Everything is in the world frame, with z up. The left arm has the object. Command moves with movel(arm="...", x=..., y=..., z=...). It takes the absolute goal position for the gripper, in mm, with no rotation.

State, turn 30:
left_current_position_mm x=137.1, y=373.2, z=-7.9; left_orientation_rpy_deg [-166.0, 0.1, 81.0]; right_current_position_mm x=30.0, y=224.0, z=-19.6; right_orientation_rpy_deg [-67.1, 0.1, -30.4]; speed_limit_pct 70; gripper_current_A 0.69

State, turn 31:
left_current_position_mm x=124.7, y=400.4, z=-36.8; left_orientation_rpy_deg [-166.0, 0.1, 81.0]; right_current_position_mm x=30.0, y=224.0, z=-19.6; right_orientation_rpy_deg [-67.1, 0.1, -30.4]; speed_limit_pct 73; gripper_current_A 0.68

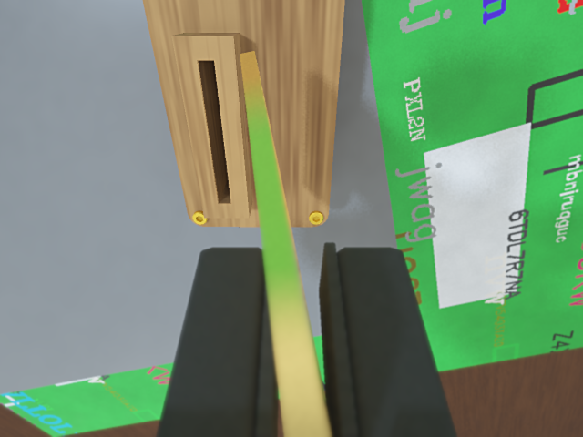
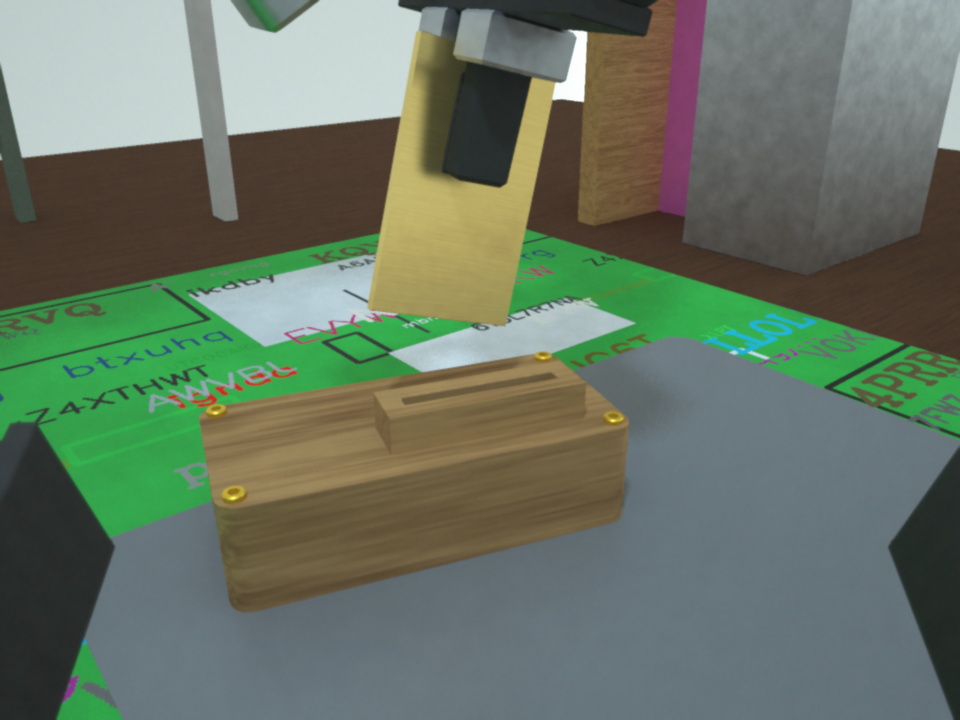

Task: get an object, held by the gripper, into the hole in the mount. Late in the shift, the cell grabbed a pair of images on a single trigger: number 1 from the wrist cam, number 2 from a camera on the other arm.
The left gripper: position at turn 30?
x=137.1, y=373.2, z=-7.9
